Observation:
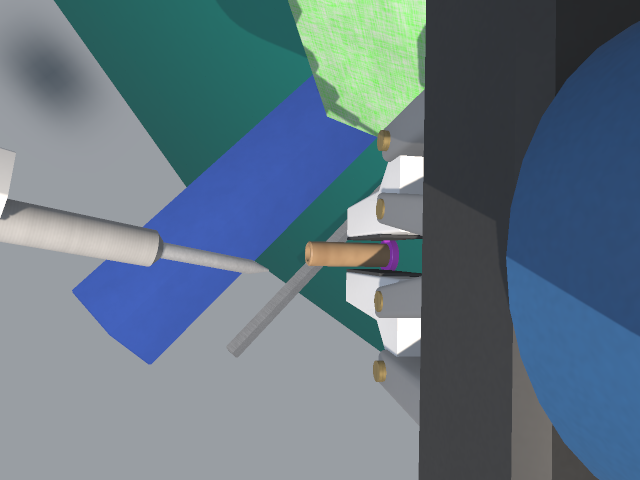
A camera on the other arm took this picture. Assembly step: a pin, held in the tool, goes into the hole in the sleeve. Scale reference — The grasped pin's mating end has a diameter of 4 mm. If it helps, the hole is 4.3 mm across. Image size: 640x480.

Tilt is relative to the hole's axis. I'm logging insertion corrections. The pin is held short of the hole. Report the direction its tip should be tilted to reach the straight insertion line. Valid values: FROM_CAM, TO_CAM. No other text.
TO_CAM

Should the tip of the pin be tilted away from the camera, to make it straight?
No

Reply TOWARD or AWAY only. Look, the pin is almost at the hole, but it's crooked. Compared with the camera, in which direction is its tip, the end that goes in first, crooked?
AWAY

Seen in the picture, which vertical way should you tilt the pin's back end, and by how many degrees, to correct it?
Down, 9°

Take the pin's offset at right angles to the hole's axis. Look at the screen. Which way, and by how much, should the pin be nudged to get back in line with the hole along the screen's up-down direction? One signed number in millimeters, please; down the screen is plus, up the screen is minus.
-5 mm

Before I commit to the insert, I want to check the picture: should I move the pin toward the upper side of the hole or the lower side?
Move it toward the upper side in the picture.

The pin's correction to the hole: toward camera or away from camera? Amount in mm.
Toward camera, 8 mm.

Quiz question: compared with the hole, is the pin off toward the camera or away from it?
Away from it

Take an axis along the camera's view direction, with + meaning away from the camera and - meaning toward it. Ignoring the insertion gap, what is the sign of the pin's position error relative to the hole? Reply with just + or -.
+
